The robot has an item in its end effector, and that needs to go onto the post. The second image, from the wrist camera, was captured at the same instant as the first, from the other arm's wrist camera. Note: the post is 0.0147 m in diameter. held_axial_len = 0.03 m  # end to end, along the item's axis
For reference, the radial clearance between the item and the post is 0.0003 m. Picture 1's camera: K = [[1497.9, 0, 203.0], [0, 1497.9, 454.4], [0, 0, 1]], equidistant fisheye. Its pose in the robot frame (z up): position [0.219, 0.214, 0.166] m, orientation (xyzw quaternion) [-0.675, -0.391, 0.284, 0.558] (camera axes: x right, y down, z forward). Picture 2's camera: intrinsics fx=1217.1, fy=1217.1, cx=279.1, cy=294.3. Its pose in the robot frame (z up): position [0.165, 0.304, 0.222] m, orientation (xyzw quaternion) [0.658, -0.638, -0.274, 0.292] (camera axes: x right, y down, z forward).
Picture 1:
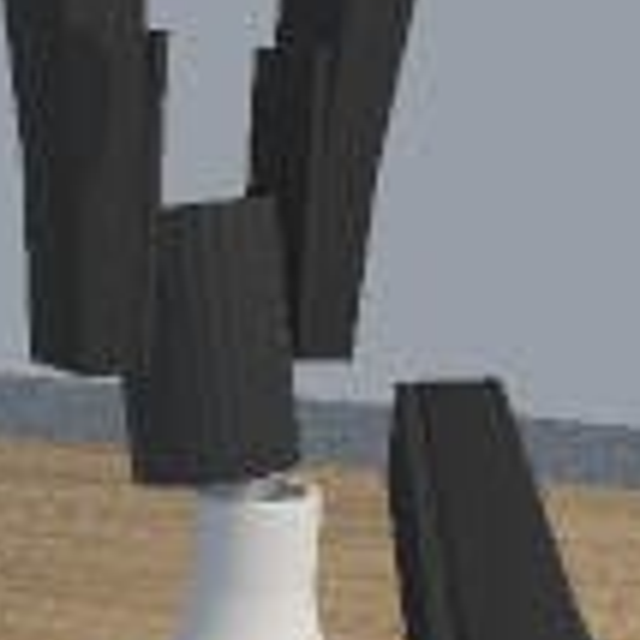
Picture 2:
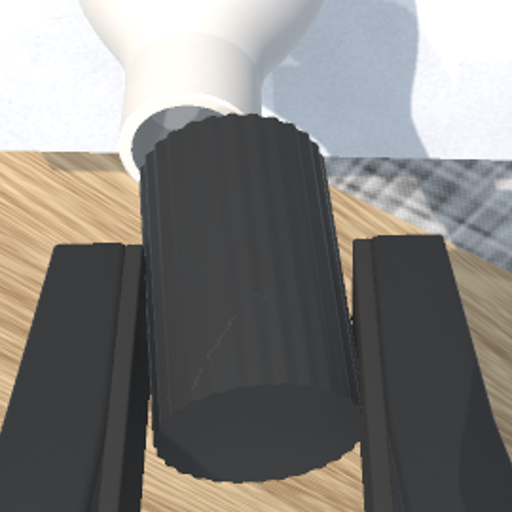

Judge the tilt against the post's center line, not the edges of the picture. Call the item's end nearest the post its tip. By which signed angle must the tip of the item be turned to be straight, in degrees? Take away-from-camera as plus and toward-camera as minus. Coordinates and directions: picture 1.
+4.2°
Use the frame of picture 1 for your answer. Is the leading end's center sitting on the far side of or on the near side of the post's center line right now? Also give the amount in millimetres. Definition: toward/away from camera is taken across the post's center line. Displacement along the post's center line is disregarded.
Near side, 1.2 mm
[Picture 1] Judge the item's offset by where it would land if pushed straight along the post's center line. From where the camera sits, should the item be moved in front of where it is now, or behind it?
behind
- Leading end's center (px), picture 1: x=217, y=471
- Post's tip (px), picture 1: x=256, y=488
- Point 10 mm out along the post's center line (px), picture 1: x=262, y=401
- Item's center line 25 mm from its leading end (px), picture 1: x=192, y=250
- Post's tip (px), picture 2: x=190, y=151
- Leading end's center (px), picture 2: x=232, y=176
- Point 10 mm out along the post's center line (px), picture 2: x=186, y=219
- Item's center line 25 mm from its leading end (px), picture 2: x=255, y=388
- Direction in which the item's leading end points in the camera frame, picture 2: [-0.10, -0.83, 0.55]
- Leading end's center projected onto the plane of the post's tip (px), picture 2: x=232, y=164
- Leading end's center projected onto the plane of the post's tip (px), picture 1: x=216, y=488
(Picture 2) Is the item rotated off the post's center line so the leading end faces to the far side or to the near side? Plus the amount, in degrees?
Near side, 8.8°
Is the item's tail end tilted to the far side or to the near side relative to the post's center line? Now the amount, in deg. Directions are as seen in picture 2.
Far side, 8.8°
